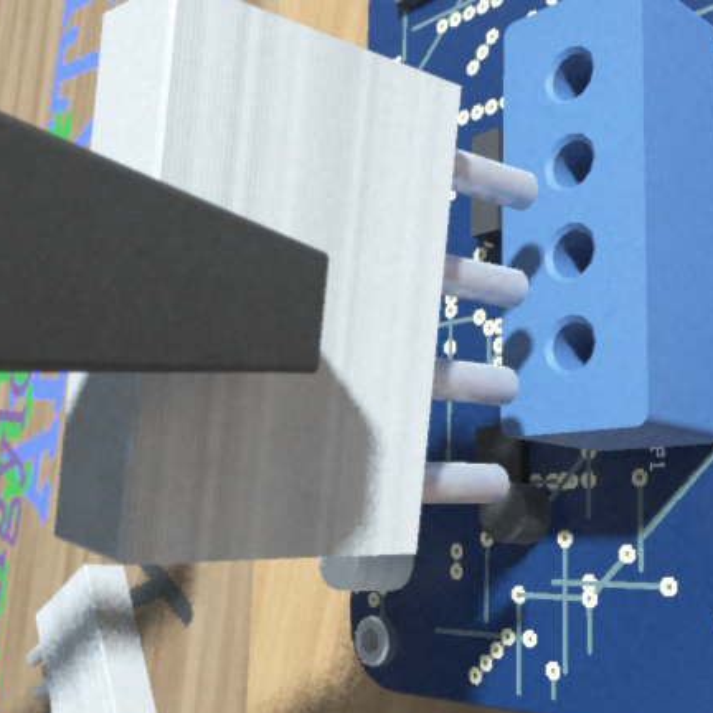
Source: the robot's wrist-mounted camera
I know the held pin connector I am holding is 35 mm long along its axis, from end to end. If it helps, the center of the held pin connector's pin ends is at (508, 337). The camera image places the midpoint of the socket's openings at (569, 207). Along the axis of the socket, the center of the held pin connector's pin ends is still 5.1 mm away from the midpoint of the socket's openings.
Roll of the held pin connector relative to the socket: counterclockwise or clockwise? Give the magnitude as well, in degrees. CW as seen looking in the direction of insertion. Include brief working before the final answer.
Across its leading end, its midline runs from (493, 500) to (524, 174)
Matched to the socket, that would run from (513, 502) to (504, 179)
So it's rolled about 9° clockwise
Answer: clockwise, 9°
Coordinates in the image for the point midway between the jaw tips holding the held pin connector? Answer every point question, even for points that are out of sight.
(219, 313)
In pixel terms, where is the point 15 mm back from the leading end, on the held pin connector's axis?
(369, 315)
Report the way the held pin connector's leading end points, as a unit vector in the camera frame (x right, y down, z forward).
[0.75, 0.07, 0.66]
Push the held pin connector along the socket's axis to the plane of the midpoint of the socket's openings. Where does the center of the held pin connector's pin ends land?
(546, 347)
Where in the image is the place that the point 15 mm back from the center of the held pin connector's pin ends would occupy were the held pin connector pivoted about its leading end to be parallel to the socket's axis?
(376, 302)
